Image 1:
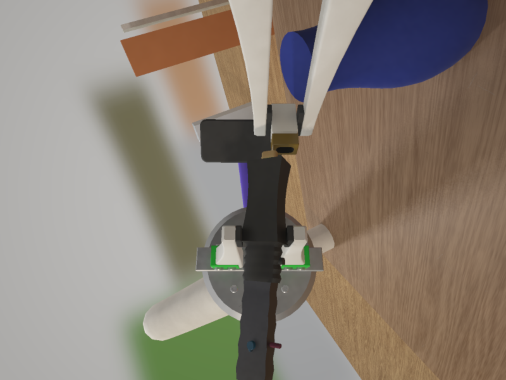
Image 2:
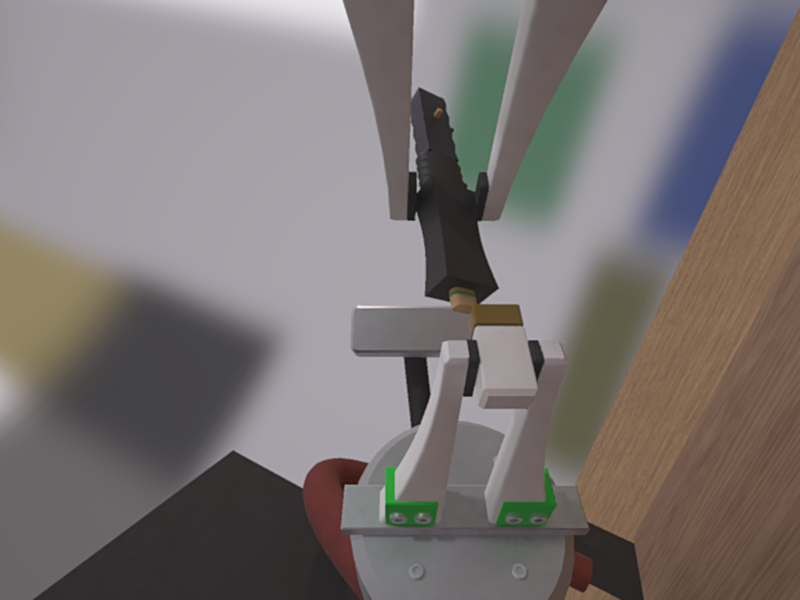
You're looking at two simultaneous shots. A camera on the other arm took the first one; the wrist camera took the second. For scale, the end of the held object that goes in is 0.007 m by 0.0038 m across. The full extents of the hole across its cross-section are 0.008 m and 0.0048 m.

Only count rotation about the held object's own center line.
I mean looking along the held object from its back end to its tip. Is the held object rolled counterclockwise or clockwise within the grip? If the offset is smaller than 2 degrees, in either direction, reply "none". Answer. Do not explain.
Counterclockwise
